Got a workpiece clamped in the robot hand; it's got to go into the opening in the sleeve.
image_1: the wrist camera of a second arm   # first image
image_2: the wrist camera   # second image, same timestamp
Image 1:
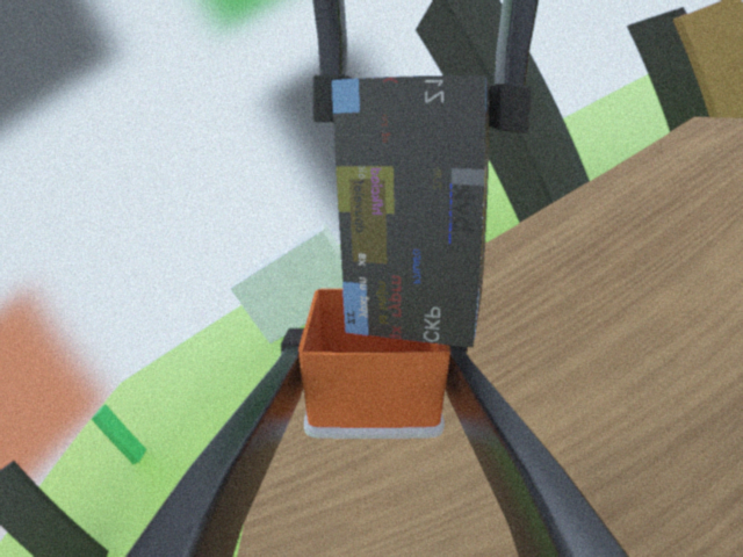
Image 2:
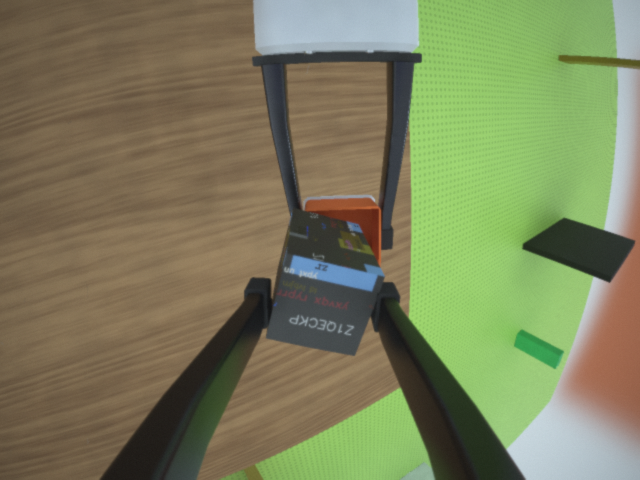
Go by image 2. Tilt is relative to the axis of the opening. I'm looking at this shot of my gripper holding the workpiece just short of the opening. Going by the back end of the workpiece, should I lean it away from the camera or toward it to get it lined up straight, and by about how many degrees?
Toward the camera, 2°
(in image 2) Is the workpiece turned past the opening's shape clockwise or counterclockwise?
clockwise
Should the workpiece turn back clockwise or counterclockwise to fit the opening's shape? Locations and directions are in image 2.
counterclockwise
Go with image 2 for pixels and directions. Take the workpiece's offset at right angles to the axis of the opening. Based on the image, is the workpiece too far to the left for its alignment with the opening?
Yes
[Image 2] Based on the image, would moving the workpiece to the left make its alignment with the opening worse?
Yes
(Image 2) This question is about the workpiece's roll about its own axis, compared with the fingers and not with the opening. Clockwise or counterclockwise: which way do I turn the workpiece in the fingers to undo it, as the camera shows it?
counterclockwise
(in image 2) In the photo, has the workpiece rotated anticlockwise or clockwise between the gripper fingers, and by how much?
It has rotated 13° clockwise between the fingers.
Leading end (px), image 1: (420, 311)
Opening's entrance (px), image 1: (374, 317)
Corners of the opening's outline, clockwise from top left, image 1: (318, 289), (429, 289), (447, 351), (302, 352)
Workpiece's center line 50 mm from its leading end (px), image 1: (421, 174)
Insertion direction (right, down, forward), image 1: [0.00, 0.91, 0.41]
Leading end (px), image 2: (317, 247)
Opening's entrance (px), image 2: (343, 244)
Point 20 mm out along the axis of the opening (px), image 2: (345, 255)
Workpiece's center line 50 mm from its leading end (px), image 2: (320, 280)
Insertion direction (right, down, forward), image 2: [-0.01, -0.29, 0.96]
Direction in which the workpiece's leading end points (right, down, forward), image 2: [-0.04, -0.32, 0.95]
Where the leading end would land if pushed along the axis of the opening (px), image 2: (317, 246)
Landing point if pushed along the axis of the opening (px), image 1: (420, 316)
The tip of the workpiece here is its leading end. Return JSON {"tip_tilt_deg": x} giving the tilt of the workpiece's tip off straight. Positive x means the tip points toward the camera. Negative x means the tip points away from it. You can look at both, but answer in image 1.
{"tip_tilt_deg": 2}
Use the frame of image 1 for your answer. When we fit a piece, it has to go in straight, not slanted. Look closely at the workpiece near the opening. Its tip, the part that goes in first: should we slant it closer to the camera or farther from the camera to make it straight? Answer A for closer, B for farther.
B
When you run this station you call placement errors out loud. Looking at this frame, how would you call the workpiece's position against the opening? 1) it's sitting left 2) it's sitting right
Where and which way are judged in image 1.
2
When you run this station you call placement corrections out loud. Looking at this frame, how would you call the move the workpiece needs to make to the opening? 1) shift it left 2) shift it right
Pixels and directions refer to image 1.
1
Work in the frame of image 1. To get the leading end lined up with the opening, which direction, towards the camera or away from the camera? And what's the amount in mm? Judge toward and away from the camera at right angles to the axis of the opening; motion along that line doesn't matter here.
Towards, 1.3 mm
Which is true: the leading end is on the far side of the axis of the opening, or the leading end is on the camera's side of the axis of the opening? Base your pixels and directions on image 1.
Far side
